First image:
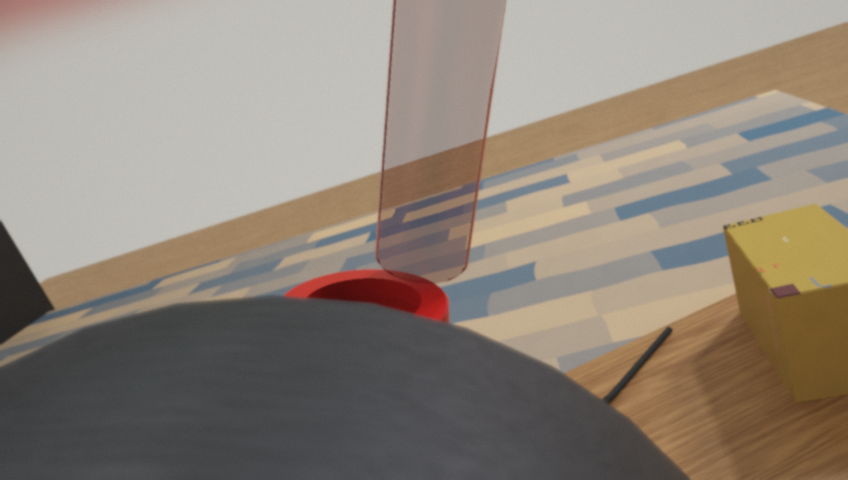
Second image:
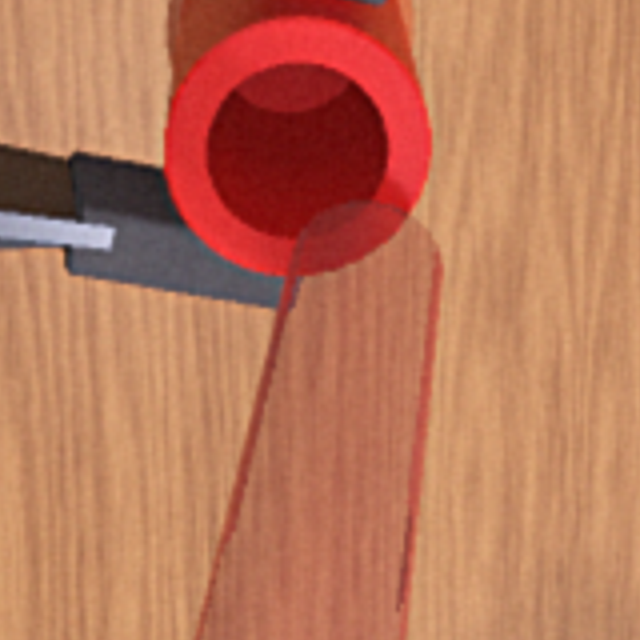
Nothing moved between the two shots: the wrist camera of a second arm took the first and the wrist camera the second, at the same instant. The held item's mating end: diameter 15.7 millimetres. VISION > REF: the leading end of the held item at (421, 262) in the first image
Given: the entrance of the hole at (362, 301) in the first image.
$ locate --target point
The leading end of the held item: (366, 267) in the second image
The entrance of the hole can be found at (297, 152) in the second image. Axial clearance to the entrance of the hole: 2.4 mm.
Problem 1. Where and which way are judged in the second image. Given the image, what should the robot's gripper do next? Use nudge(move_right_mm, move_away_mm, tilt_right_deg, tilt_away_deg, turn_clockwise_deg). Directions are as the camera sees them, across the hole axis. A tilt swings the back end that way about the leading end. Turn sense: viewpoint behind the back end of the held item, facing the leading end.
nudge(-5.8, -12.1, 8, -4, 0)
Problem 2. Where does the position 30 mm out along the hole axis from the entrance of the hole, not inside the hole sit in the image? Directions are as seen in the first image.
(350, 104)
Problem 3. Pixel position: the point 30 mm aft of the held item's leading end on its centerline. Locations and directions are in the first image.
(440, 83)
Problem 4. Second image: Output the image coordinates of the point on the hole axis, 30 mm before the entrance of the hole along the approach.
(304, 268)
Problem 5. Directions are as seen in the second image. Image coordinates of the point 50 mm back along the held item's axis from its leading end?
(316, 554)
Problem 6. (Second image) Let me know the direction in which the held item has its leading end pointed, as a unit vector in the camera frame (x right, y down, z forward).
[0.16, -0.58, 0.80]
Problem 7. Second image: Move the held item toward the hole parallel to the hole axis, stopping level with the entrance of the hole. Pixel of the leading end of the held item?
(365, 258)
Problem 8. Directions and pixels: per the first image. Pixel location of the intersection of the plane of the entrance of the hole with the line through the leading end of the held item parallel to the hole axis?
(421, 275)
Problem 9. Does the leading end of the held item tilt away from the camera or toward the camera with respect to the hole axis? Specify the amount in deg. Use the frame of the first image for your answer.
away, 6°
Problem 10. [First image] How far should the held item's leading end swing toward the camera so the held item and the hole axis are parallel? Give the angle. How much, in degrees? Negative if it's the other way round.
6
